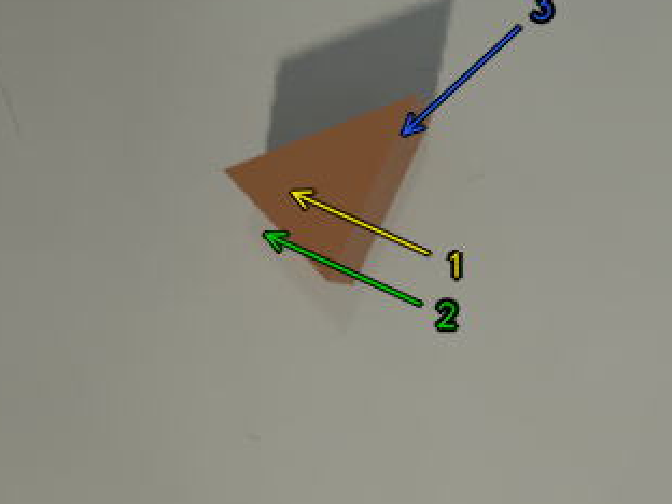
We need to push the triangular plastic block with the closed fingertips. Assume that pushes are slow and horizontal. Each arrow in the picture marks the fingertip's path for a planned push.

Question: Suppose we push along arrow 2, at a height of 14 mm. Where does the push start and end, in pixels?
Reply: From (419, 303) to (266, 234)

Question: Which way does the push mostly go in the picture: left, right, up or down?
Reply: left

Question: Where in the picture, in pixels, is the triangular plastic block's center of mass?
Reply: (336, 189)

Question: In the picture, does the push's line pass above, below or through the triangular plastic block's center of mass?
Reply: Below it

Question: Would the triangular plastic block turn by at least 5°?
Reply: Yes
